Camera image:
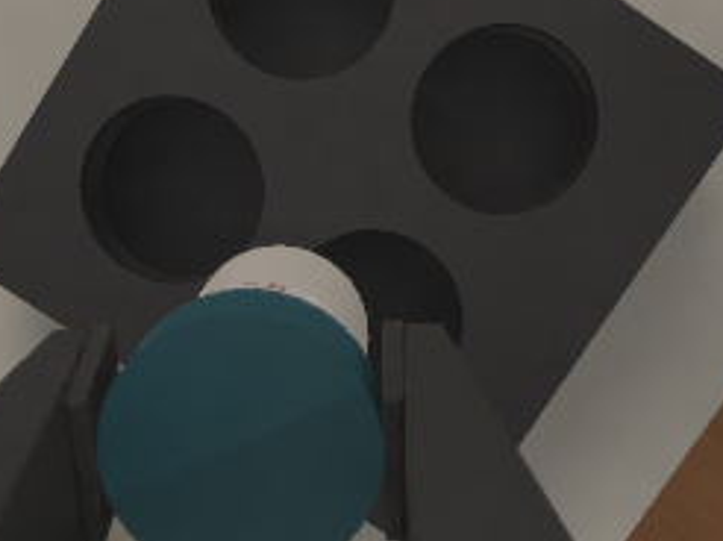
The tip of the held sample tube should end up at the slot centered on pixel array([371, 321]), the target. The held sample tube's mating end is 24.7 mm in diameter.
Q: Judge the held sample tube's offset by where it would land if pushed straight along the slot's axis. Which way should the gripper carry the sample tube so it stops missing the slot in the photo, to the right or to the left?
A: It should carry it to the right.
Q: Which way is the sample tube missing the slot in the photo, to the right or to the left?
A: It's missing it to the left.
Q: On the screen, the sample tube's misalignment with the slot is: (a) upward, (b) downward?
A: (b) downward
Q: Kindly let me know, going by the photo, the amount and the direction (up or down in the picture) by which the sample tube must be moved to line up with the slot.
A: Up, 1.0 mm
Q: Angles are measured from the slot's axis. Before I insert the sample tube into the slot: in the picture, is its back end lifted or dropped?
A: Dropped
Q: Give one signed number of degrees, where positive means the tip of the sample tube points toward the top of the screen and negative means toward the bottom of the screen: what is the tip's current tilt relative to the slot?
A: 7
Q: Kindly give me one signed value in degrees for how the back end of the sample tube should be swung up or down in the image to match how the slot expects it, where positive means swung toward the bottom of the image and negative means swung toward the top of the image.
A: -7°
